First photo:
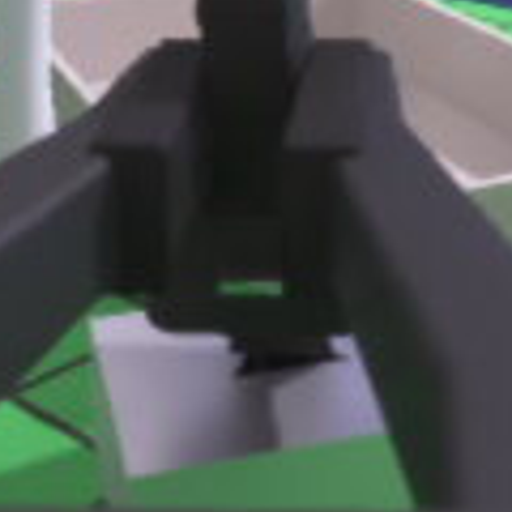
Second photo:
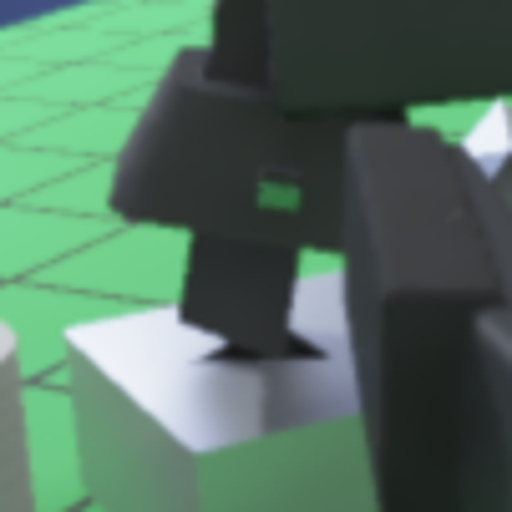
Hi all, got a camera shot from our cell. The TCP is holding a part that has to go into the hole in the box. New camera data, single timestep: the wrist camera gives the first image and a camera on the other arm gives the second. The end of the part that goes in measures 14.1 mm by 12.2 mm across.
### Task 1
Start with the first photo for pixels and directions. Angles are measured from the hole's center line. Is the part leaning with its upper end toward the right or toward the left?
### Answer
Its upper end is leaning toward the left.
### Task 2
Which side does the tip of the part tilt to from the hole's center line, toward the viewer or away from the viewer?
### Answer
away
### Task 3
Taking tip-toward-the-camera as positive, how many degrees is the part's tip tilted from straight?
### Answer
-14 degrees
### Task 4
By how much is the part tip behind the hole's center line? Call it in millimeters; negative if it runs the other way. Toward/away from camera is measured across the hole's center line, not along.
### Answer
2.0
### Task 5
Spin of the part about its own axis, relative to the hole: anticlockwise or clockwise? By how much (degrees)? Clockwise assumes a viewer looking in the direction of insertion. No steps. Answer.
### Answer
23° clockwise
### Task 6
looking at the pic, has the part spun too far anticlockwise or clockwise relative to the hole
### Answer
clockwise
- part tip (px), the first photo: (285, 334)
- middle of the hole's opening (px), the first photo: (283, 351)
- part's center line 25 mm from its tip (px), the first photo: (272, 186)
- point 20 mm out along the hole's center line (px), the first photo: (281, 214)
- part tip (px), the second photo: (246, 334)
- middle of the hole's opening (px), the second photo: (265, 345)
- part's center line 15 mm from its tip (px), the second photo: (268, 208)
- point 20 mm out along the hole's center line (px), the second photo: (249, 174)
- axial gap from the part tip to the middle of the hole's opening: 1.5 mm
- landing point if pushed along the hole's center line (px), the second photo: (247, 347)
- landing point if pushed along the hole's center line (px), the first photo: (285, 344)
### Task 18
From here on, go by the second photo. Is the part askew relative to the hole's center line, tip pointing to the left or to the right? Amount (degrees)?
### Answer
15° left
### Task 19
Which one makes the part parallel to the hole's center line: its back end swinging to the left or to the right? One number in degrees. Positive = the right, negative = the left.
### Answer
-15
